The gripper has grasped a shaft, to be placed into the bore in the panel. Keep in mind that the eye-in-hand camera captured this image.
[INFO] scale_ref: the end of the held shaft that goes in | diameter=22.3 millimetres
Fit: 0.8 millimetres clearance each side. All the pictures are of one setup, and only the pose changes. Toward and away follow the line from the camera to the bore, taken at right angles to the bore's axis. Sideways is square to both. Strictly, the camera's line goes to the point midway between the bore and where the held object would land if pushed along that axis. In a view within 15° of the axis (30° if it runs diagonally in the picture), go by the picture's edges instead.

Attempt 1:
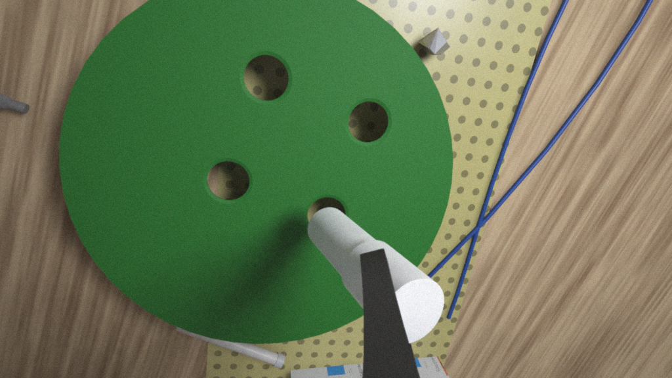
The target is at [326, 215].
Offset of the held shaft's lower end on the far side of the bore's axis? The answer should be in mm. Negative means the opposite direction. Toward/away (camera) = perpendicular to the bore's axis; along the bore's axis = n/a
-7.2
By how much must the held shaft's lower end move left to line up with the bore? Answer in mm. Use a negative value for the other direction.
-1.7
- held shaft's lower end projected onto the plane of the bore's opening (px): [320, 206]

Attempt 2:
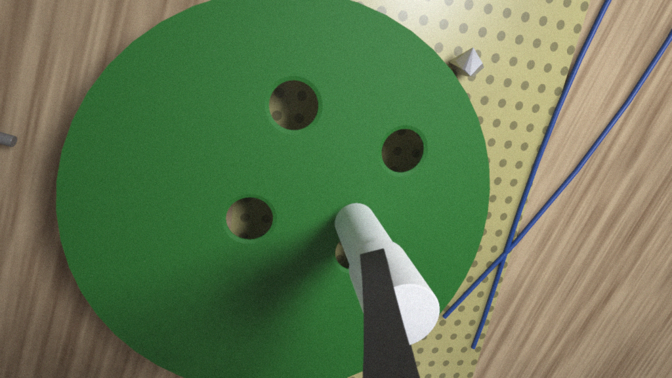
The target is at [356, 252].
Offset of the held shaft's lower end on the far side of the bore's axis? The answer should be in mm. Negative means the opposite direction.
-17.5
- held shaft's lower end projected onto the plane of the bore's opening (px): [354, 221]

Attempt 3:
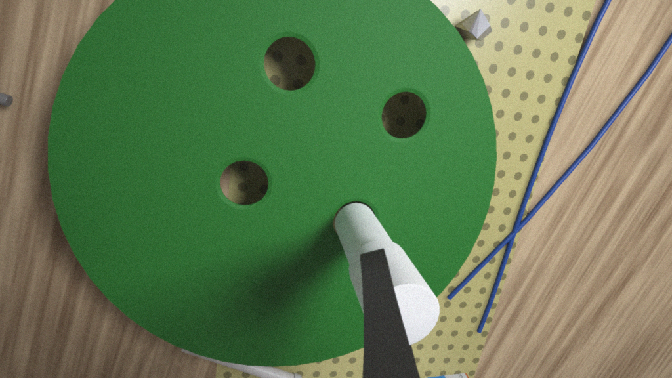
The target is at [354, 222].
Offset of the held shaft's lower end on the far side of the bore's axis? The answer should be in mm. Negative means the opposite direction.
0.0
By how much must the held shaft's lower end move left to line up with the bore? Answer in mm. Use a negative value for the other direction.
0.0
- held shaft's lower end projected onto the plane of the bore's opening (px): [354, 222]

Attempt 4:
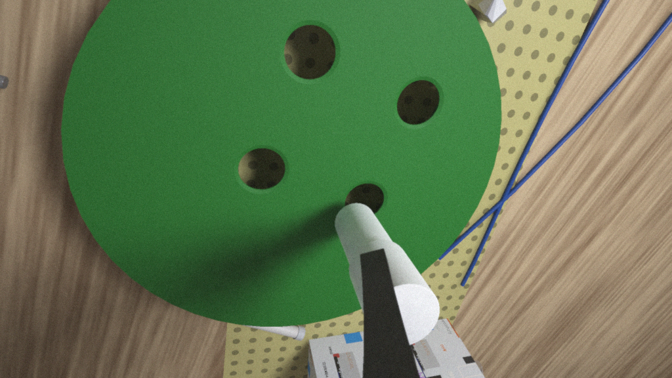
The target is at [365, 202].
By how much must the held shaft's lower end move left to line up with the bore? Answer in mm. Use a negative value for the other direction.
-10.4
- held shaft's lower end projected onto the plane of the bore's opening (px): [348, 209]

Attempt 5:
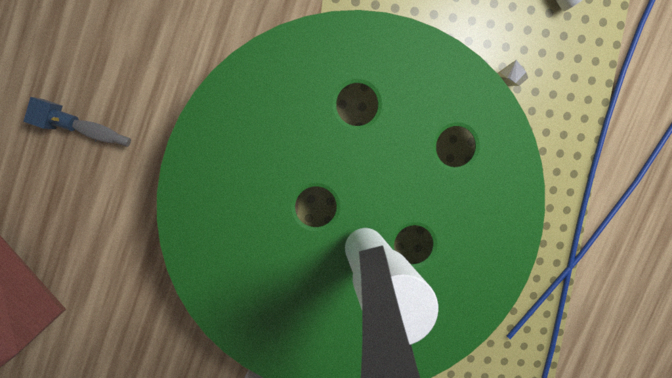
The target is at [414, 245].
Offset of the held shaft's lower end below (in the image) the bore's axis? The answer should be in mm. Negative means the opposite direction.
-1.8
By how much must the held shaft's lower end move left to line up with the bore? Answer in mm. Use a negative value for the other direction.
-31.0
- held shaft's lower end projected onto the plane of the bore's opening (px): [362, 243]

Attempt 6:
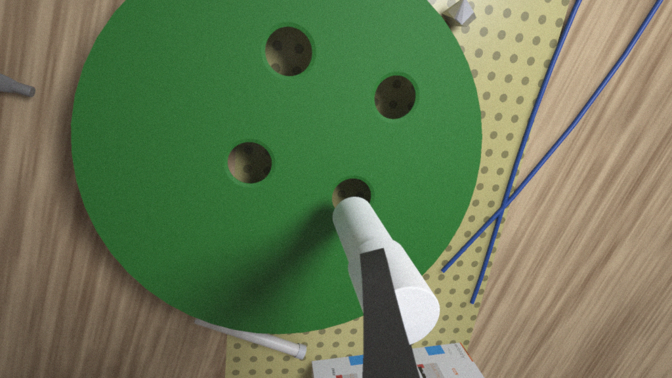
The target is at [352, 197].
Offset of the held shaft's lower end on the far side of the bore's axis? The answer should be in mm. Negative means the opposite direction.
0.2
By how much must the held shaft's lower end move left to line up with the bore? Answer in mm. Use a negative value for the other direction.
-4.6
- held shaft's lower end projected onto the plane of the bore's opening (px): [345, 201]
